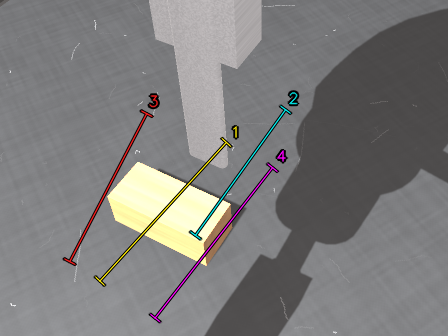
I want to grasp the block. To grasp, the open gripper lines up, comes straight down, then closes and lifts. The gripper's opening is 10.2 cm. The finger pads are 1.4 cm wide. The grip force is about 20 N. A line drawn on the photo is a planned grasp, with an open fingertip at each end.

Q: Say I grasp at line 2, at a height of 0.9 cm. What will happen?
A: A finger hits the block on the way in.
